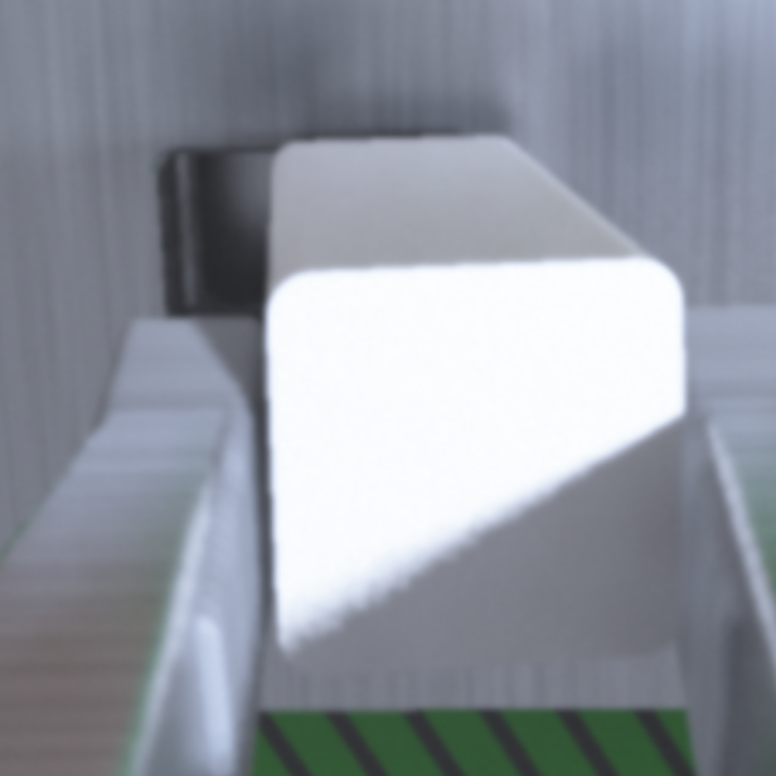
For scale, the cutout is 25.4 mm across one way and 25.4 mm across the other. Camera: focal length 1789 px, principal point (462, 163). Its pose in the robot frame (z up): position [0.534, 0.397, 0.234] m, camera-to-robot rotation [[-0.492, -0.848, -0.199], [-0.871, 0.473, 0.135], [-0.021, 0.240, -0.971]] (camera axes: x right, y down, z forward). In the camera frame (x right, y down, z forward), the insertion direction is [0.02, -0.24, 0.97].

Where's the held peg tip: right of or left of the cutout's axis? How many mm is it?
12 mm right
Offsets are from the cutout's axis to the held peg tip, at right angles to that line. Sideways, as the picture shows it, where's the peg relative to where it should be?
Too far right
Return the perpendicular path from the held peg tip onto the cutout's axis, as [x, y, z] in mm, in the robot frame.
[2.9, 14.6, 0.0]
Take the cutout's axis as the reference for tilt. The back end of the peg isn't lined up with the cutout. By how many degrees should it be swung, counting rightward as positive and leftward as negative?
-4.6°
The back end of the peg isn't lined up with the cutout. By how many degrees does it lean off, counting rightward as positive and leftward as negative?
+4.6°
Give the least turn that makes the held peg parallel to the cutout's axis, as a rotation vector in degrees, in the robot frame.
[-10, -3, 0]
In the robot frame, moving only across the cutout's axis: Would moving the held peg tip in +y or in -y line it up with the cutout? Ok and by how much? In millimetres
15 mm +y
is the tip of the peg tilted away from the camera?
yes
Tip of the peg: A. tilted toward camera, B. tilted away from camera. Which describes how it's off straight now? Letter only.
B
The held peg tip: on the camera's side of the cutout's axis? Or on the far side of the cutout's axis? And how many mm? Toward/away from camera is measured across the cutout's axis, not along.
9 mm to the camera's side
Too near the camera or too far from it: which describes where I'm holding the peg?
Too near the camera.
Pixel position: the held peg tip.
(400, 261)
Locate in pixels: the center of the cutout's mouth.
(276, 268)
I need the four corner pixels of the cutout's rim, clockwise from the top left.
(153, 156), (389, 153), (396, 377), (166, 379)
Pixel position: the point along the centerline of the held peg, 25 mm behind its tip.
(419, 311)
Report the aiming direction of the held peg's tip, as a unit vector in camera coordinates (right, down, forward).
[-0.10, -0.12, 0.99]
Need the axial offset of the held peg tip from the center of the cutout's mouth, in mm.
12
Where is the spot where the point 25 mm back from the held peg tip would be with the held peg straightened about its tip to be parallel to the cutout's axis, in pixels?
(384, 345)
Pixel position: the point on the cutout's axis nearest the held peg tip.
(261, 304)
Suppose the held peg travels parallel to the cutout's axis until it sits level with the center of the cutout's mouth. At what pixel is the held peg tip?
(406, 228)
